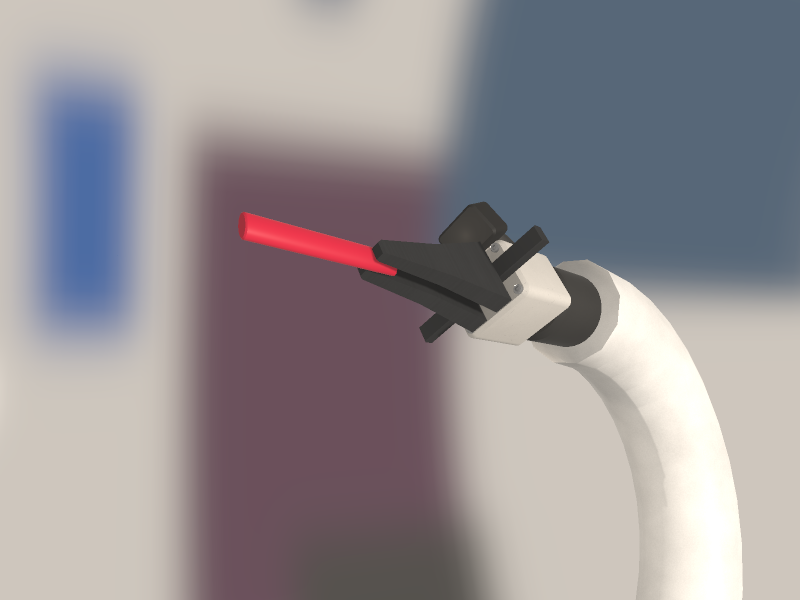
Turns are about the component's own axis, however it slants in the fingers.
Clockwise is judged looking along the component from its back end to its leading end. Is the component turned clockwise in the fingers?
No

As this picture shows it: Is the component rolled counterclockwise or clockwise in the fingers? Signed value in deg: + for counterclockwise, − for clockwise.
-21

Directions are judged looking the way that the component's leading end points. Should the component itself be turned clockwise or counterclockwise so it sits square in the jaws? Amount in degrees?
21° clockwise
